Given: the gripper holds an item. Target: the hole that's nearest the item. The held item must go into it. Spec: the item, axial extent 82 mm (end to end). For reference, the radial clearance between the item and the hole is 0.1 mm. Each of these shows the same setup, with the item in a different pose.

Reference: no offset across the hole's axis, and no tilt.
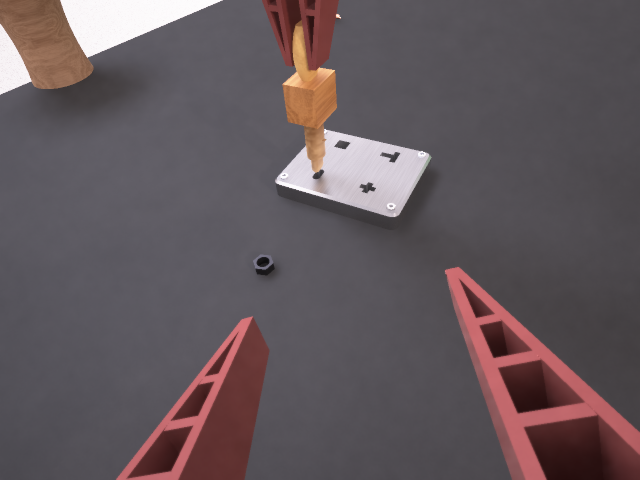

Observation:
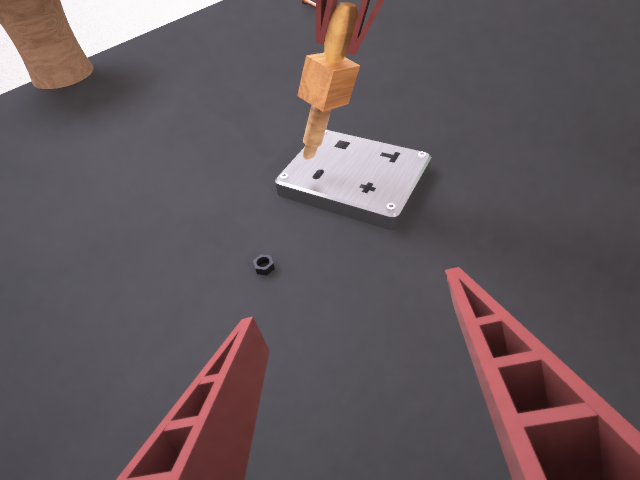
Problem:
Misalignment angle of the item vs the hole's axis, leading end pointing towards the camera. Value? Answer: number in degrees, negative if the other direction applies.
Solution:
3
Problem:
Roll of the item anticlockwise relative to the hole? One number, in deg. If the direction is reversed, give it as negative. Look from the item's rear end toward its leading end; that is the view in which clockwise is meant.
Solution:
-13
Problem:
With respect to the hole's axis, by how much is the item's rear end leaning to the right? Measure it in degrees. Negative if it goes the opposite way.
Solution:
18

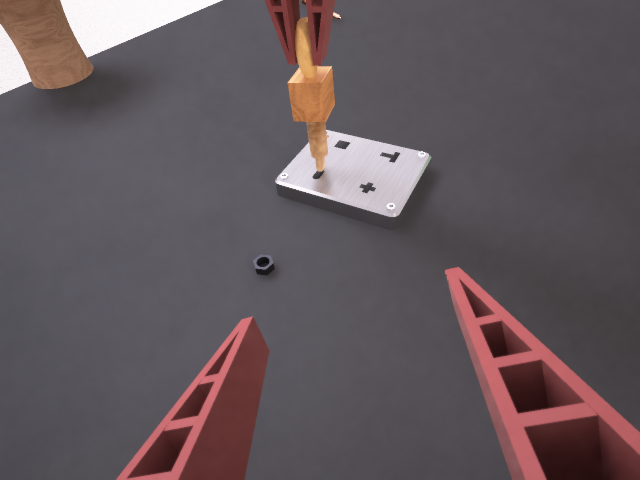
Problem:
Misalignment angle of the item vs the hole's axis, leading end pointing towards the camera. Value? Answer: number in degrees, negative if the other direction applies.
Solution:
5
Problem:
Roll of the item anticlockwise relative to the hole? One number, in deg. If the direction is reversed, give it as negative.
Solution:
14
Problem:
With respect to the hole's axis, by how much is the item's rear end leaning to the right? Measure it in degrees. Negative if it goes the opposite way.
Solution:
-1

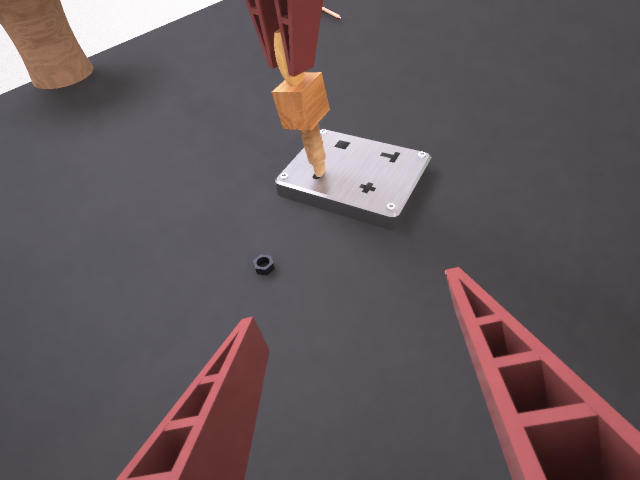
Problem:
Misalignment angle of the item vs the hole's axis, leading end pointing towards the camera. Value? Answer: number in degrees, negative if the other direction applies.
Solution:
5
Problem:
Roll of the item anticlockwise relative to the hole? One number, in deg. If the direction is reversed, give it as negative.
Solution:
1
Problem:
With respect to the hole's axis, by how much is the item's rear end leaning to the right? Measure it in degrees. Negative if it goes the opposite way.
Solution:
-8

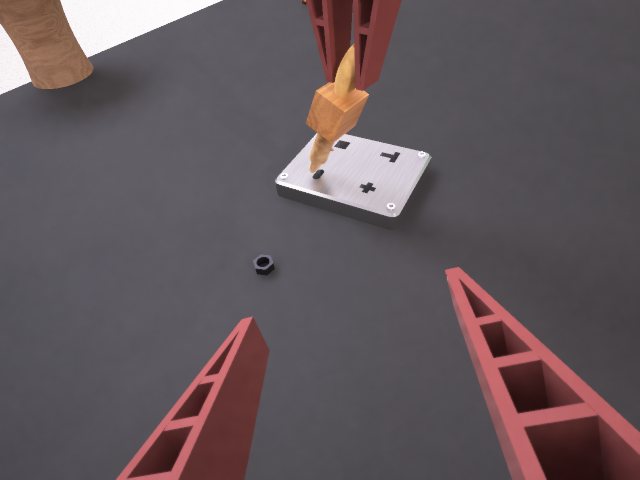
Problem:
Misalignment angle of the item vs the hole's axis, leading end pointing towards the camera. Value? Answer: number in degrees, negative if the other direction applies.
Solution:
-12
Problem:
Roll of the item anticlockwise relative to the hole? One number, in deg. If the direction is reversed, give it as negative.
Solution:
-9
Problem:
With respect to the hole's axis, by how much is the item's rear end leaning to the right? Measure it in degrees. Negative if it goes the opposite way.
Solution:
19

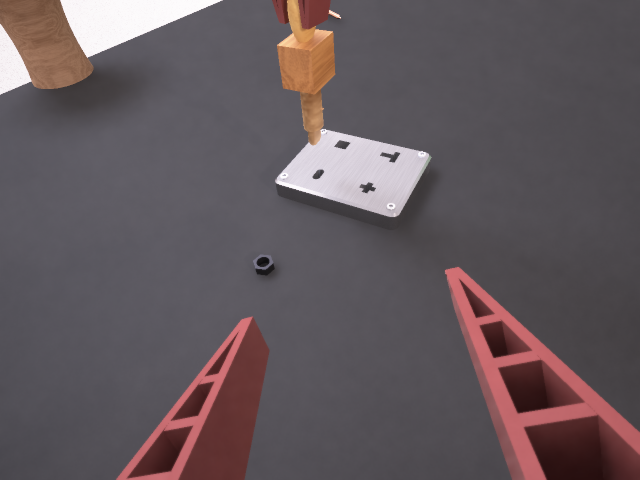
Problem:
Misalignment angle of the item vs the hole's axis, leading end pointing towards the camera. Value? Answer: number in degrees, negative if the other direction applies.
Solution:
0
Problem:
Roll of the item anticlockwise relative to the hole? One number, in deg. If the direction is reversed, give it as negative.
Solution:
0
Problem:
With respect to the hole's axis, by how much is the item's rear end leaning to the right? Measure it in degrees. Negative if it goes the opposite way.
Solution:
0

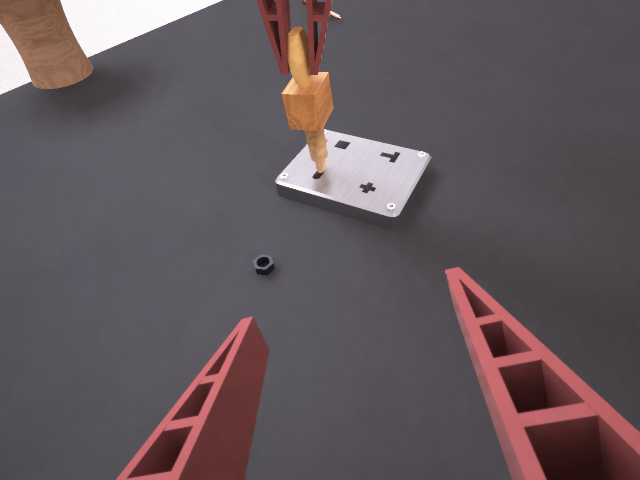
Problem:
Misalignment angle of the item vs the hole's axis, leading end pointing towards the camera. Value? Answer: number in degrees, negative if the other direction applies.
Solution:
-2
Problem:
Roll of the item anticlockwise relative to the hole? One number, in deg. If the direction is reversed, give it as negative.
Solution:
9
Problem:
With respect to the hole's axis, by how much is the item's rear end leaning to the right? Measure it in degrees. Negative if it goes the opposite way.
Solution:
-5
